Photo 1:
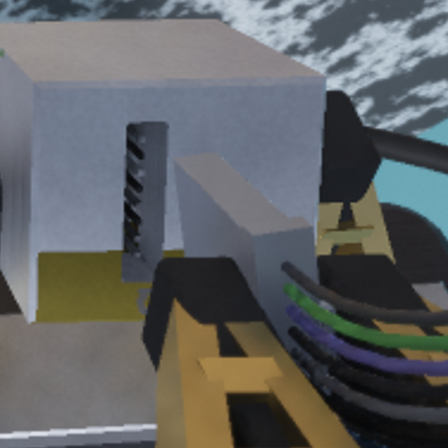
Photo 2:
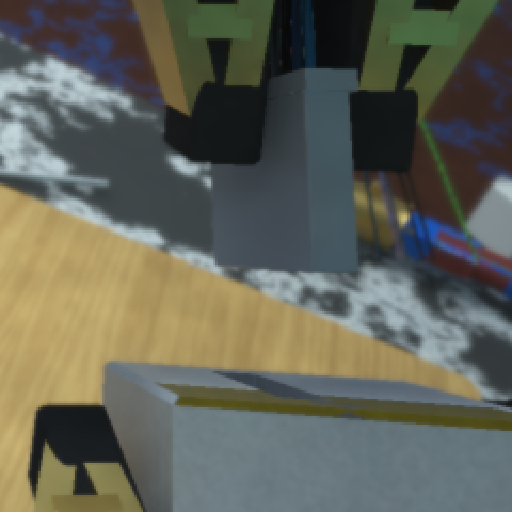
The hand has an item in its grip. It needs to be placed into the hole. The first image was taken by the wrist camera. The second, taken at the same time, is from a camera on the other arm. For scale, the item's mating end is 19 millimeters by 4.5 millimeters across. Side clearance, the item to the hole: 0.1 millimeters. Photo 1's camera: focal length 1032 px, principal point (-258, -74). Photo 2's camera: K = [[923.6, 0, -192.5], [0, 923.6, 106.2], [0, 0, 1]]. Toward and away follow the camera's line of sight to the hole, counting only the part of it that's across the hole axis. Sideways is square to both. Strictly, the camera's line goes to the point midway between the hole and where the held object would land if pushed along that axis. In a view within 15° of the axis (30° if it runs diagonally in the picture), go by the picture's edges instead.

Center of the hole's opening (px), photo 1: (144, 203)
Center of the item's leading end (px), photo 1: (204, 240)
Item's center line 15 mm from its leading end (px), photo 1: (273, 318)
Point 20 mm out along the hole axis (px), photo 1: (225, 289)
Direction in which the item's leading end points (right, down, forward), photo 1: [0.03, -0.16, 0.99]
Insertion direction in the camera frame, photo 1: [0.00, -0.15, 0.99]
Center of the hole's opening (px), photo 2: (265, 384)
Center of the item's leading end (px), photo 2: (279, 270)
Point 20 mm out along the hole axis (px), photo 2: (262, 182)
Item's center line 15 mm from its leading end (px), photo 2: (272, 123)
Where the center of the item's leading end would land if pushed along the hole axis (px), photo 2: (281, 384)
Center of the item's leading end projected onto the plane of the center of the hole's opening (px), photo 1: (160, 195)

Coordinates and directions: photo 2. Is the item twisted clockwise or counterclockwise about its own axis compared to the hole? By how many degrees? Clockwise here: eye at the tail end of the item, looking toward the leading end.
Counterclockwise, 9°

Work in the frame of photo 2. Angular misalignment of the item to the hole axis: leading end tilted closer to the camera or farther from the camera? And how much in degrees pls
Farther, 2°

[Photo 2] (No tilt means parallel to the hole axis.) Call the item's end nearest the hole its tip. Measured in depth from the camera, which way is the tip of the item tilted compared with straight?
Away from the camera

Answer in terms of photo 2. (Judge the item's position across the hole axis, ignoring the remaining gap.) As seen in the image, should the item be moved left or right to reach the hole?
Left

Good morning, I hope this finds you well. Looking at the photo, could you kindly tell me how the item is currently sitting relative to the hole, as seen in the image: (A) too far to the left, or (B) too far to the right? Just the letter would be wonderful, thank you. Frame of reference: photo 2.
B

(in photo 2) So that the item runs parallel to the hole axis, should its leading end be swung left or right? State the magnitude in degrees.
Left, 1°

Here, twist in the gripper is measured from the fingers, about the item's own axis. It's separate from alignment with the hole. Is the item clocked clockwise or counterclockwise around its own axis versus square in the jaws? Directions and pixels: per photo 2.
Counterclockwise

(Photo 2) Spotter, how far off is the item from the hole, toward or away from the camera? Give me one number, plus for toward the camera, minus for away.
-1.4 mm

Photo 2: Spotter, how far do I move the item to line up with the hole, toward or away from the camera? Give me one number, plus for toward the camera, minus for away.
+1.4 mm

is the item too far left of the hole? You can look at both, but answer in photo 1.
no

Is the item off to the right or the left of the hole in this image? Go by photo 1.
The right
